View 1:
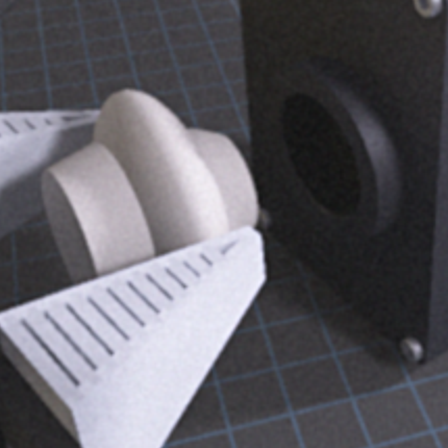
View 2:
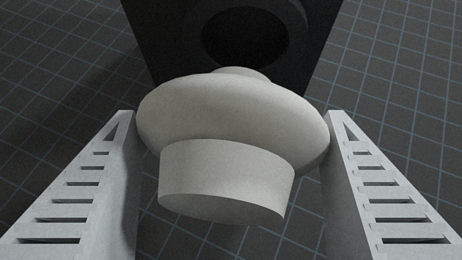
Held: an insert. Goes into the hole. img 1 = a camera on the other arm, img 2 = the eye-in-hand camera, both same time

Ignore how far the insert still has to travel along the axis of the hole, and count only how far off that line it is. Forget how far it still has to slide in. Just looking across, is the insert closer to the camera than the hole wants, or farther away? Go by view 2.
closer
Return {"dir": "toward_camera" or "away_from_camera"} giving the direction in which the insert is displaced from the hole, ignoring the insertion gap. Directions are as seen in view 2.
{"dir": "toward_camera"}
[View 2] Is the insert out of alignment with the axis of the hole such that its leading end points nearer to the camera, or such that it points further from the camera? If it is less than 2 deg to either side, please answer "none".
none
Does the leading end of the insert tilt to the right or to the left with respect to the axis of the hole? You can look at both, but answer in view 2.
Right
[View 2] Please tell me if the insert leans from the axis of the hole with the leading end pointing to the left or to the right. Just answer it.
Right
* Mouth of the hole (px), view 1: (318, 157)
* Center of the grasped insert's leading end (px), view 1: (232, 182)
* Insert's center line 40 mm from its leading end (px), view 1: (74, 239)
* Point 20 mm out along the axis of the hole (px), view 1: (253, 186)
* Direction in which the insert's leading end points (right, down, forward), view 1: [0.82, -0.32, 0.48]
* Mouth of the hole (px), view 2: (244, 44)
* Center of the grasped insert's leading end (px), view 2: (238, 91)
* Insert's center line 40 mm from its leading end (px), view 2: (220, 208)
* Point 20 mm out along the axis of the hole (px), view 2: (242, 85)
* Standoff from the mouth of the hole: 25 mm
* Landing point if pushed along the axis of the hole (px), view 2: (241, 38)
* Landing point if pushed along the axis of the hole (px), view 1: (314, 144)
